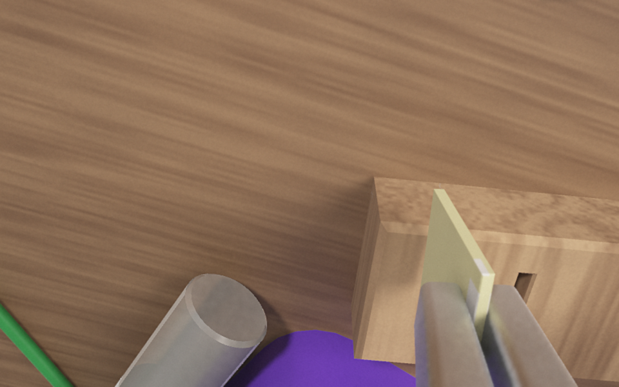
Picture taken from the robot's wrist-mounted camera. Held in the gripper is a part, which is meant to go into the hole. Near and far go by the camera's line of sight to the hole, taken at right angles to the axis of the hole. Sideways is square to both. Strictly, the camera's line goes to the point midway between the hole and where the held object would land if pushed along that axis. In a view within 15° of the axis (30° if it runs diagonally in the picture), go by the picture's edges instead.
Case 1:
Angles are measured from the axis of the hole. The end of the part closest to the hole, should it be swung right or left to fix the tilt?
It should be swung right.

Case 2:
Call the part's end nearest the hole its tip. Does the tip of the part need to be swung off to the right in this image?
Yes.

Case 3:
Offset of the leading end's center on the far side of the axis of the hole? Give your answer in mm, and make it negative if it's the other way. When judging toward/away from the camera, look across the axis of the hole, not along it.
-28.8

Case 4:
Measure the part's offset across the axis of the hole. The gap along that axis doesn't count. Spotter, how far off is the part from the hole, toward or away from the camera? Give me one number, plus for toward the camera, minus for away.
+28.8 mm

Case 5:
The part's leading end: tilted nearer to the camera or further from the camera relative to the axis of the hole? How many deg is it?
further, 3.7°

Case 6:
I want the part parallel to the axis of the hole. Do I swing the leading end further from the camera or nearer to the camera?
nearer

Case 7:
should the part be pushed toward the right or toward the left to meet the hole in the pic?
toward the right

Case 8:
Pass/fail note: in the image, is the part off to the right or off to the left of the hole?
Off to the left

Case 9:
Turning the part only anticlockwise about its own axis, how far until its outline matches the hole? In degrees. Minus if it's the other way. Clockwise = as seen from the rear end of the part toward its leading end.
-3.5

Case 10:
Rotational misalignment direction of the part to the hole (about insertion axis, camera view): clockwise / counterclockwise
counterclockwise

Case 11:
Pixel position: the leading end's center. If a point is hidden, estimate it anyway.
x=431, y=240

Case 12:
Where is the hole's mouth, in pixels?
x=511, y=317

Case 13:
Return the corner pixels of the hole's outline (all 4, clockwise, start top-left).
x=519, y=274, x=533, y=275, x=504, y=357, x=490, y=355

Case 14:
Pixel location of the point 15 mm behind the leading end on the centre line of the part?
x=450, y=279

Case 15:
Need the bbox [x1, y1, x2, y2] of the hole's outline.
[490, 274, 533, 357]

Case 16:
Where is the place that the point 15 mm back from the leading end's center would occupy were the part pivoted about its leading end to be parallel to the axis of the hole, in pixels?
x=443, y=285

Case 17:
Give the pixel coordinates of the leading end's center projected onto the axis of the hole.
x=513, y=321

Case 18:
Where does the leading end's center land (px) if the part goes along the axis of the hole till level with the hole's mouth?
x=430, y=236
